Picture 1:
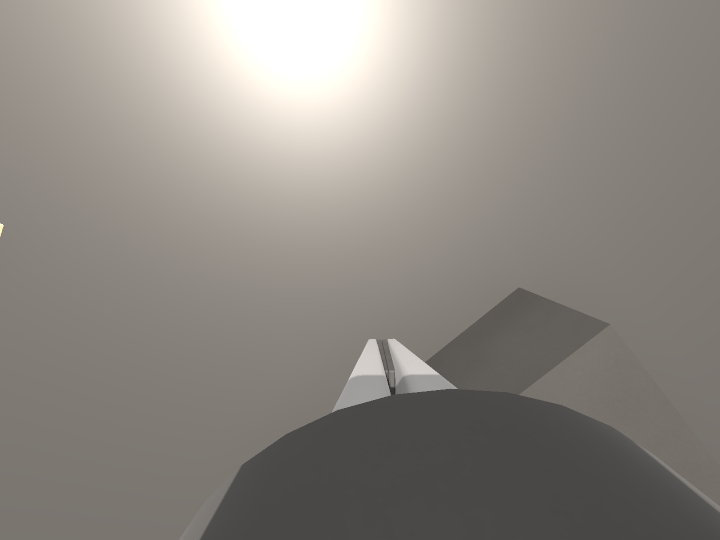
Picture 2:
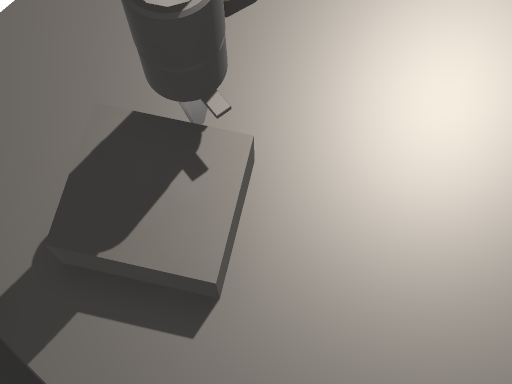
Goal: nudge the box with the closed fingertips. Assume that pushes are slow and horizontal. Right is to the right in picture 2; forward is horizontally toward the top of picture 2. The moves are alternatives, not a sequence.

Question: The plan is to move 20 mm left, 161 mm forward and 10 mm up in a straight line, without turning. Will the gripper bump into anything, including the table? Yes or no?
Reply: No

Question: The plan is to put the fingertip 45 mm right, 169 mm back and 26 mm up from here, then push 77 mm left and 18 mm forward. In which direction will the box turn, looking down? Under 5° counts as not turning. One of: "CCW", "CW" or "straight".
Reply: CW

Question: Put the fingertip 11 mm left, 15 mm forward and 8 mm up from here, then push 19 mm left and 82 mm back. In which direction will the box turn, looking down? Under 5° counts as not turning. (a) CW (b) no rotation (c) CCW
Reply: b
